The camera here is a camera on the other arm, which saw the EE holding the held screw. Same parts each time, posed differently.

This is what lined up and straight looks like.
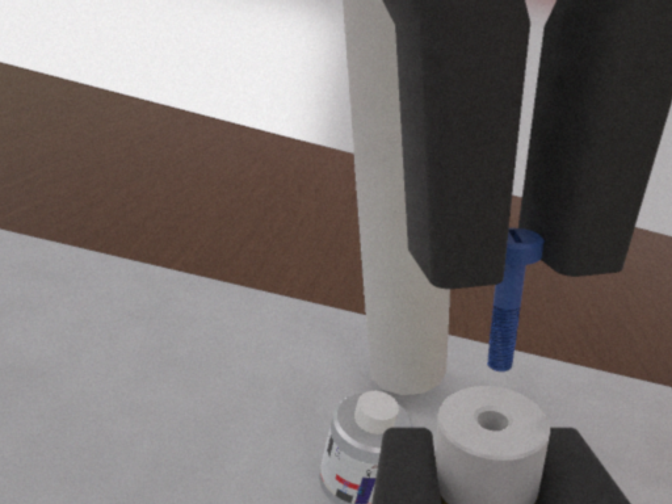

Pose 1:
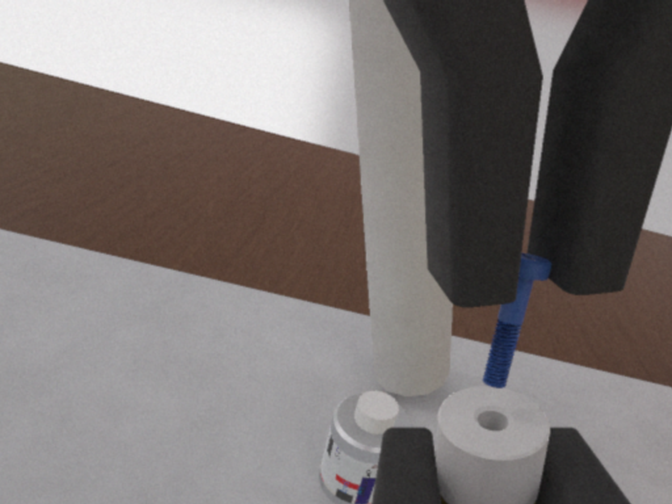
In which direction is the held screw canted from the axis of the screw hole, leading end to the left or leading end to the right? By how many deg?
7 deg left
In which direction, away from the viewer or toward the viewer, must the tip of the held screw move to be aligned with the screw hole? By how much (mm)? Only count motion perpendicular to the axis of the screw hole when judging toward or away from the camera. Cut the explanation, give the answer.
1.2 mm toward
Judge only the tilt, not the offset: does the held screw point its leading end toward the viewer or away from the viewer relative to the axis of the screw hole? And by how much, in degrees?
14 deg toward
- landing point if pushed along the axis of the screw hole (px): (490, 412)
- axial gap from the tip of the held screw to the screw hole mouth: 6.1 mm

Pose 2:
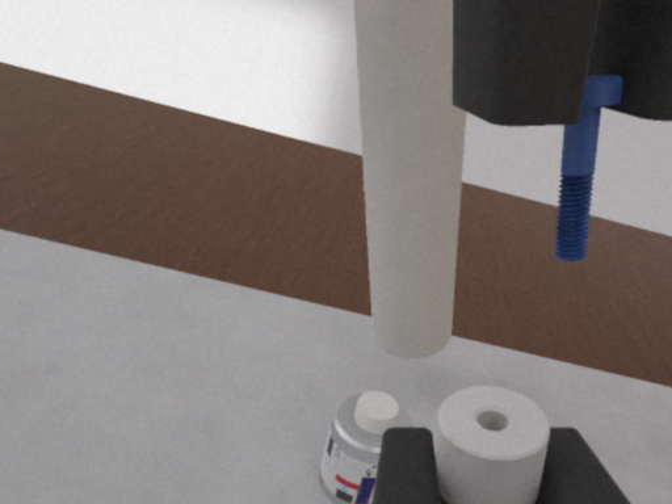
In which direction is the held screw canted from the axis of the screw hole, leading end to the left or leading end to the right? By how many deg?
4 deg right
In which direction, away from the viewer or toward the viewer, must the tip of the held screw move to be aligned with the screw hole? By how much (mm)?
1.6 mm away
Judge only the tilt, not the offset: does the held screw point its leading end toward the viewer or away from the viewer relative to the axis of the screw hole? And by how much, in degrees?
0 deg
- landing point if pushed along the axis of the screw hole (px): (537, 433)
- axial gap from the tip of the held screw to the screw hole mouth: 30.0 mm

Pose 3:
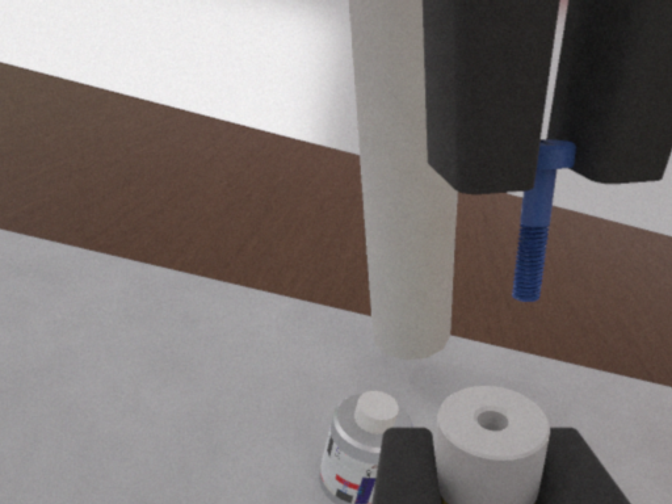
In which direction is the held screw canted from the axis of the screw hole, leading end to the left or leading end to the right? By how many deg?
1 deg right
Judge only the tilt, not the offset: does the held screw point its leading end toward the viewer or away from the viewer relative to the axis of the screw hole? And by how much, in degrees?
3 deg toward
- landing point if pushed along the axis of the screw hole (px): (508, 419)
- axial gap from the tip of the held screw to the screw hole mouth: 22.5 mm

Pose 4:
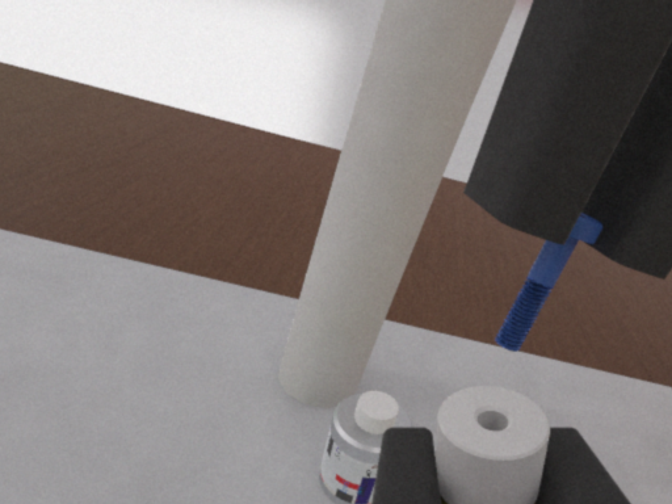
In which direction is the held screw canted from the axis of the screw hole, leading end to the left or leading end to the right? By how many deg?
19 deg left
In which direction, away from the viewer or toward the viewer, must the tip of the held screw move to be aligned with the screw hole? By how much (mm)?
1.2 mm away
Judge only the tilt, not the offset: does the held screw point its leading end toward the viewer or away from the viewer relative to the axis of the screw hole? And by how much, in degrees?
10 deg toward
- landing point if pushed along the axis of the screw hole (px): (496, 423)
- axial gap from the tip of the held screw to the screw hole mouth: 15.0 mm

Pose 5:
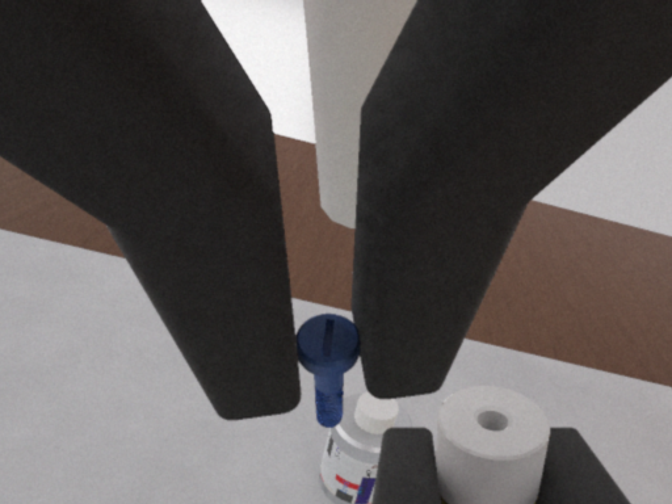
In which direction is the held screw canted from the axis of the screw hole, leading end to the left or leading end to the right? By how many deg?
7 deg left
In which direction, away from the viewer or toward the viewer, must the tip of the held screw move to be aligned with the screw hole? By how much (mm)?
7.2 mm away
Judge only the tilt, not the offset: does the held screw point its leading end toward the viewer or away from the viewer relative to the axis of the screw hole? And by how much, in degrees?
24 deg away
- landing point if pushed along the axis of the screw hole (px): (331, 443)
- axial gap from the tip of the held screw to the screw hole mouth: 5.3 mm

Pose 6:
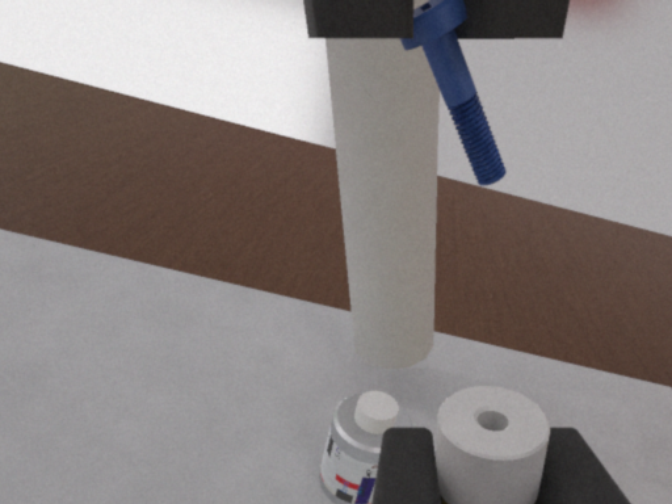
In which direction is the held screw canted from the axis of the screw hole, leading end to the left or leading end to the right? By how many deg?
24 deg right
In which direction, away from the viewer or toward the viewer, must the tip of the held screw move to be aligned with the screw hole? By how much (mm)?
0.0 mm
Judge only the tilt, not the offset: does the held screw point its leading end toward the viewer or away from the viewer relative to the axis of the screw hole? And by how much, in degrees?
14 deg away
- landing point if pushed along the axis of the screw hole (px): (470, 414)
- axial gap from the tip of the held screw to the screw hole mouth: 39.1 mm

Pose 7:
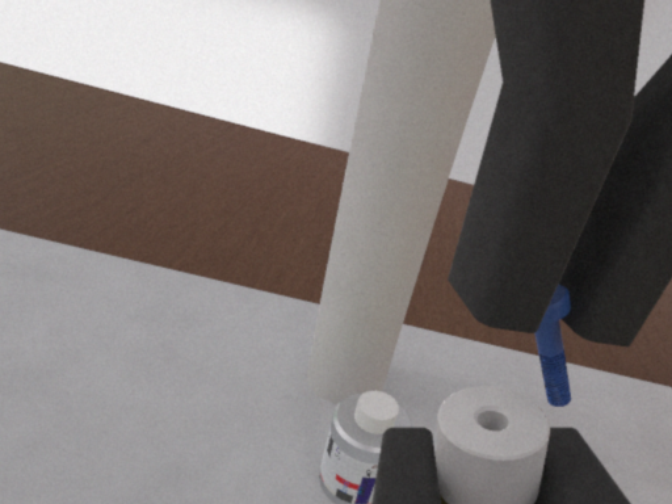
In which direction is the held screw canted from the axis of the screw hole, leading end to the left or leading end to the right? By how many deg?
15 deg right
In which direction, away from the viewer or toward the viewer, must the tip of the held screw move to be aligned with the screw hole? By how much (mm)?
6.1 mm toward
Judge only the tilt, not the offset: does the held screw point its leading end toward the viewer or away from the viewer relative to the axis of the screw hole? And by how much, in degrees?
8 deg away
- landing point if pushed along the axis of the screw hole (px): (557, 407)
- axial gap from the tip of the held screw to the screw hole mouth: 1.8 mm
